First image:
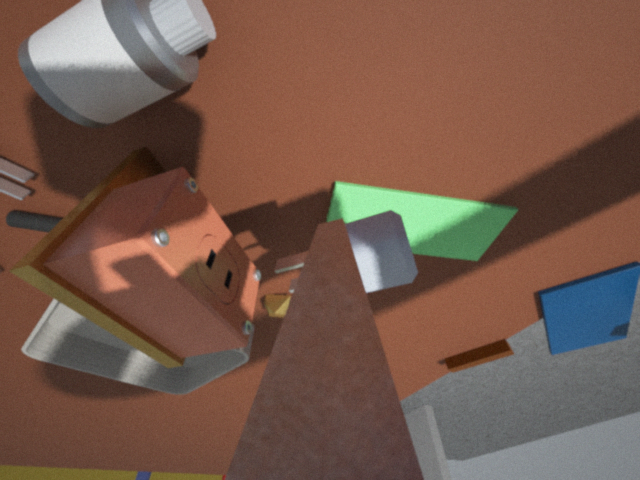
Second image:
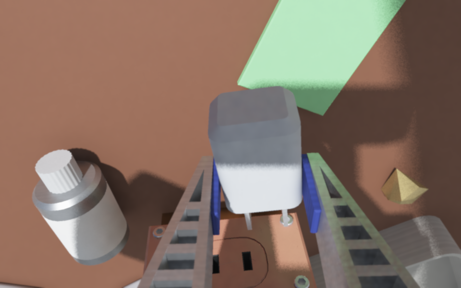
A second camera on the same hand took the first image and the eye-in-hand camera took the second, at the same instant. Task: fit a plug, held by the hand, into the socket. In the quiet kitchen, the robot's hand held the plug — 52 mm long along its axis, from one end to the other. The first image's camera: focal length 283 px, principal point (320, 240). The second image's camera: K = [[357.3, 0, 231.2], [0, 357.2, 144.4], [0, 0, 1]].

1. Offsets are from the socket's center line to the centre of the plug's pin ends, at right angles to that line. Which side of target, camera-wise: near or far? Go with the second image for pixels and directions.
Far.

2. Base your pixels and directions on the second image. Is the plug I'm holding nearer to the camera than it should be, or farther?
It's farther than it should be.

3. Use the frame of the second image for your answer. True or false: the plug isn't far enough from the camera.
False

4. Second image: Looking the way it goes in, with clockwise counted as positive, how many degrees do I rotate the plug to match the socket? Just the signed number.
-4

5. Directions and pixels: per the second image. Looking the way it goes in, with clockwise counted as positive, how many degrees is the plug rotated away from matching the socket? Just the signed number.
+4

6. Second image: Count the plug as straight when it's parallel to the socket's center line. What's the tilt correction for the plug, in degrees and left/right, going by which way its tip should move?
5° left

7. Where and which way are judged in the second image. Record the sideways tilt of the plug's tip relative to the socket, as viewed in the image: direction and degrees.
Right, 5°

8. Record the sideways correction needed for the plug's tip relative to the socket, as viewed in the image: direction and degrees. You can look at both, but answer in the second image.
Left, 5°

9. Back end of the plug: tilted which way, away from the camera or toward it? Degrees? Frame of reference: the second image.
Toward the camera, 3°

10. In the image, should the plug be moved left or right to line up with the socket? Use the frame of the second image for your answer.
Left
